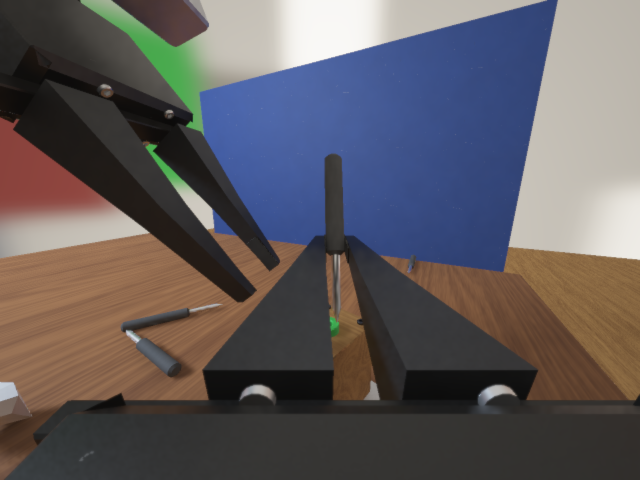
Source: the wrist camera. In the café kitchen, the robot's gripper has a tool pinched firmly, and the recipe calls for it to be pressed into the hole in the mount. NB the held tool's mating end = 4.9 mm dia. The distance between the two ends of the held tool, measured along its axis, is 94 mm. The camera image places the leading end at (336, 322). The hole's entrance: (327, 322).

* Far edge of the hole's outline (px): (327, 319)
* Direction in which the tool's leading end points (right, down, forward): [0.01, 0.98, -0.21]
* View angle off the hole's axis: 57 deg
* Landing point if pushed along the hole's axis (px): (336, 330)
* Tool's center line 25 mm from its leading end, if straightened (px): (337, 276)
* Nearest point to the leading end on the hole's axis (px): (327, 315)
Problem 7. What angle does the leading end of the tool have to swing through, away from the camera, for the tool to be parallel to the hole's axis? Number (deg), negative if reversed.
+26
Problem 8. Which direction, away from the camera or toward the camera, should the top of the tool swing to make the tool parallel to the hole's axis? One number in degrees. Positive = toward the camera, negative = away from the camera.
+26
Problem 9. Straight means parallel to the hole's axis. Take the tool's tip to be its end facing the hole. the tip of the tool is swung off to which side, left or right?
right
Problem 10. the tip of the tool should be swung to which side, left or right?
left
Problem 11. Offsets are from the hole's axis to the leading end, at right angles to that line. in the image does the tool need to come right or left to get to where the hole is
left
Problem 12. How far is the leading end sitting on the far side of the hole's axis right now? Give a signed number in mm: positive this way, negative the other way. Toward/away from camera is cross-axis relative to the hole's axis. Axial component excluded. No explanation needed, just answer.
-6
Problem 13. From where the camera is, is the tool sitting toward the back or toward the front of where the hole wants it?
front
